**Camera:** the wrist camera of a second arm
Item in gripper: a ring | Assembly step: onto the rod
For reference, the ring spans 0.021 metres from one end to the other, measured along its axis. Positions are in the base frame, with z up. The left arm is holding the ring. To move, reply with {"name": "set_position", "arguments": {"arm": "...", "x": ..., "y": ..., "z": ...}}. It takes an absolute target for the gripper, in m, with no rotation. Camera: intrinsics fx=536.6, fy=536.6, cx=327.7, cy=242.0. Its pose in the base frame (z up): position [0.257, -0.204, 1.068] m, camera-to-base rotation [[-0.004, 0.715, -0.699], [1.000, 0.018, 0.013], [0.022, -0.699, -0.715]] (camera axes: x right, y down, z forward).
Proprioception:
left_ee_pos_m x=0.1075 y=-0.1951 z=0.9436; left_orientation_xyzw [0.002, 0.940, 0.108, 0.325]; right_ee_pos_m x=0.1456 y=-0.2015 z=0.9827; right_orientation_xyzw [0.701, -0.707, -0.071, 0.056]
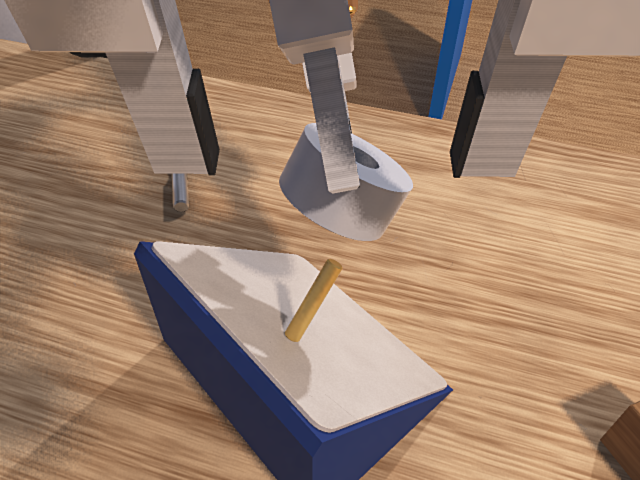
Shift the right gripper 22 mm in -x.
{"name": "set_position", "arguments": {"arm": "right", "x": 0.1236, "y": -0.2015, "z": 0.9827}}
